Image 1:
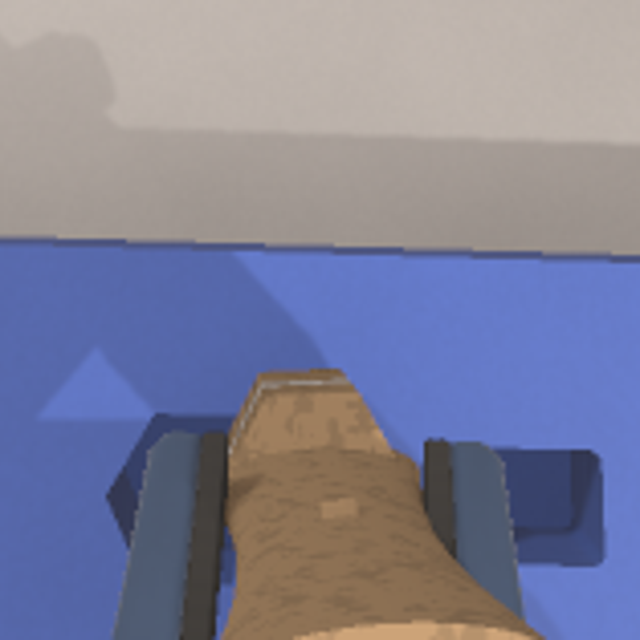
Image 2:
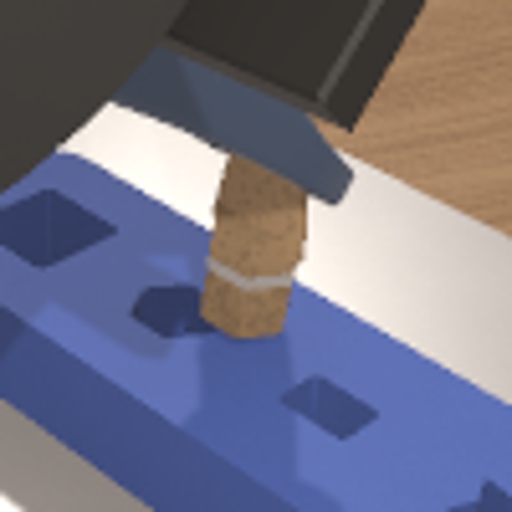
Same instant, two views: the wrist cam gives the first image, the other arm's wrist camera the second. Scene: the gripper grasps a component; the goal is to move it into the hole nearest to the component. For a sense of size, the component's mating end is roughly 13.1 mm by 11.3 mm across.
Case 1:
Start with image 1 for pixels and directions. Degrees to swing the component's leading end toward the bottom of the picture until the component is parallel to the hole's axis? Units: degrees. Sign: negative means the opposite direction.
-1

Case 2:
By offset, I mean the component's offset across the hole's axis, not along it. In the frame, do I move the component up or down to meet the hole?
down

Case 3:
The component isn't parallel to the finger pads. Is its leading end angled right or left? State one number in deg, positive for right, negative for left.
-5

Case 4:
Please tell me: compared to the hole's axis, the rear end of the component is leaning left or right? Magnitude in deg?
2° right
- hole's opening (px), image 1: [192, 498]
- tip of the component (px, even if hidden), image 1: [300, 447]
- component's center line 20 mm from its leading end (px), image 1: [319, 497]
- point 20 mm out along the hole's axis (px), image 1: [175, 564]
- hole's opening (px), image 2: [177, 310]
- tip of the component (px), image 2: [244, 312]
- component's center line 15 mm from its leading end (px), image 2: [259, 221]
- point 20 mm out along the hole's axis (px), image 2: [187, 188]
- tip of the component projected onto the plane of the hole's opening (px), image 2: [242, 326]
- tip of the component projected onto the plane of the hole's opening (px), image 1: [300, 442]

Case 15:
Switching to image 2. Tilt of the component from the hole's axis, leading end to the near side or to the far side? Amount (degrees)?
1° to the far side

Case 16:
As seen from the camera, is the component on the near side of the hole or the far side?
near

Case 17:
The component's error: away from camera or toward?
Toward the camera.
